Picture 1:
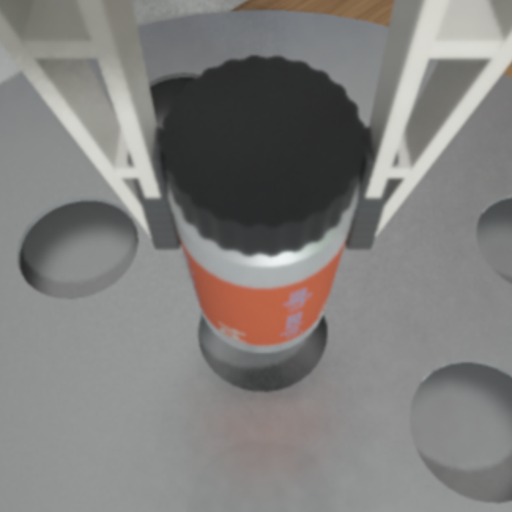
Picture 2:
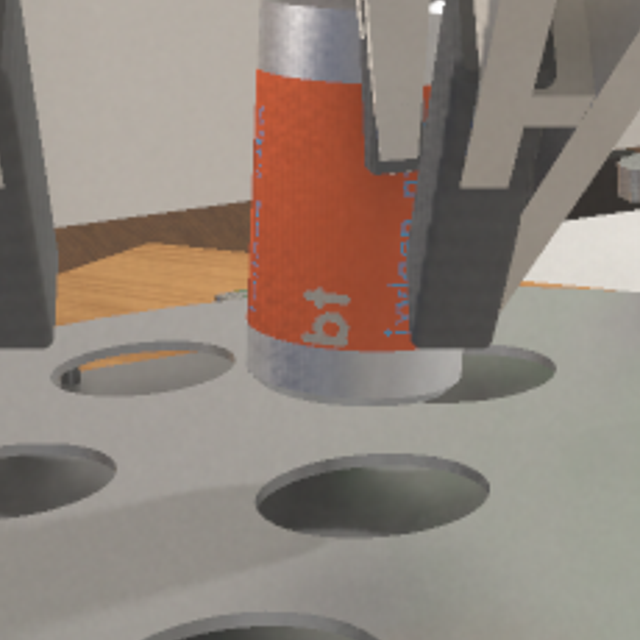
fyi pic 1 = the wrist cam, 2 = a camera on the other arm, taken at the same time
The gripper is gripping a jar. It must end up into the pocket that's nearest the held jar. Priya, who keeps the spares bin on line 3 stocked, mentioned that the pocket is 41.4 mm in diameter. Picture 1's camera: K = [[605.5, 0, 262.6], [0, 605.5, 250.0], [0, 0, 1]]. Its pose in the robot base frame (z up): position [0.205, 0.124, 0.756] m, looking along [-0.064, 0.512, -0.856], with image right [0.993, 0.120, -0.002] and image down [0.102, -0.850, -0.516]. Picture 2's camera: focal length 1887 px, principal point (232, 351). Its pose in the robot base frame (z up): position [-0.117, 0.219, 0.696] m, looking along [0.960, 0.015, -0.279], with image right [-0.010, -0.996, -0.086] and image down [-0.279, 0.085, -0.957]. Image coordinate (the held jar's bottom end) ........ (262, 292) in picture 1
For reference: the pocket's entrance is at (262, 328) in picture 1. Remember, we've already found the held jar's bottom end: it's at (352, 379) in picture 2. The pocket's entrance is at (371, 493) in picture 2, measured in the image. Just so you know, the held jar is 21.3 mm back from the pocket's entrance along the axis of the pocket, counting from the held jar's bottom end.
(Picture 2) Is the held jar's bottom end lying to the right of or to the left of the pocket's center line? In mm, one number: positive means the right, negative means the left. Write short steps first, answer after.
Lower end at (352, 379), pocket at (371, 493)
Gap along the axis ≈ 21.3 mm
Pushed straight in, it lands at (360, 494)
Its miss has a component of 11.5 px to the left
Scale that way ≈ 5.7 px/mm
Offset = 11.5 / 5.7 = 2.0 mm
So: -2.0

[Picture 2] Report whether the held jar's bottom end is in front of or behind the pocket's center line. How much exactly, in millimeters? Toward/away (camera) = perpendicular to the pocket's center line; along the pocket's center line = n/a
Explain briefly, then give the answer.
Picture 2: lower end at (352, 379), pocket at (371, 493)
Picture 1: lower end at (262, 292), pocket at (262, 328)
Let g be the gap along the axis, d the offset away from picture 2's camera, and s the offset to the right in picture 2
s ≈ -2.0 mm
In picture 2 it looks 19.8 mm out along the axis: 0.94 g + 0.35 d = 19.8
In picture 1 it looks 0.1 mm across the axis (right is positive): 0.98 d - 0.18 s = 0.1
Solving: g = 21.2 mm, d = -0.3 mm
So: 0.3 mm in front

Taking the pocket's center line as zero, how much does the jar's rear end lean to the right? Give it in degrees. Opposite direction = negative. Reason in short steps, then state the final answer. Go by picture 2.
Lower end at (352, 379)
30 mm back along its center line: (361, 207)
If it were straight, that would be at (339, 209)
The difference has a component of 21.7 px to the right
At about 5.95 px/mm, that's 21.7 / 5.95 = 3.6 mm
Its rear end leans asin(3.6 / 30) = 7° that way, so its lower end points to the left
So: 7
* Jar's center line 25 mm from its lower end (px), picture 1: (262, 258)
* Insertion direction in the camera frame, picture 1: [0.00, 0.52, 0.86]
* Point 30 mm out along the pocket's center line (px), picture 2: (360, 329)
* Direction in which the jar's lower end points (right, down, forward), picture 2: [-0.04, 0.97, 0.26]
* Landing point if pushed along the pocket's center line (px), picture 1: (262, 322)
